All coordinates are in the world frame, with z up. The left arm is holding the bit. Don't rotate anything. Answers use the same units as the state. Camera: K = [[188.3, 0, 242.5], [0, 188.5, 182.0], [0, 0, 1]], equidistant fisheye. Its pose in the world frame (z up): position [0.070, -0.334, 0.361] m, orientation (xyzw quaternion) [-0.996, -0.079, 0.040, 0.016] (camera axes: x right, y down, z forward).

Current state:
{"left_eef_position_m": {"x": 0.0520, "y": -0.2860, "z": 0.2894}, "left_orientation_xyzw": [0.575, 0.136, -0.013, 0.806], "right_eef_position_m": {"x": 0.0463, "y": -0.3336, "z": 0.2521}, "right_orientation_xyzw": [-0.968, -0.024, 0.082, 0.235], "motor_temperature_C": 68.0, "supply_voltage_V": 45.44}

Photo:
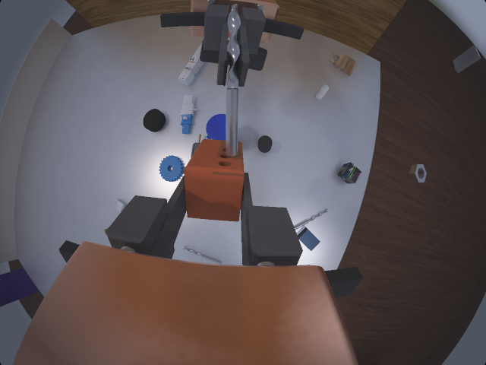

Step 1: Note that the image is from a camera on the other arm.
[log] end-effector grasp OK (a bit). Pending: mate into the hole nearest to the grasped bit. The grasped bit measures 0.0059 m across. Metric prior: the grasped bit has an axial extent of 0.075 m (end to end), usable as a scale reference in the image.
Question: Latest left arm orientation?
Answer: [0.575, 0.136, -0.013, 0.806]

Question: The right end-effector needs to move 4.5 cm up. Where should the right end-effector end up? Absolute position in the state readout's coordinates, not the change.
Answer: {"x": 0.0463, "y": -0.3336, "z": 0.2971}
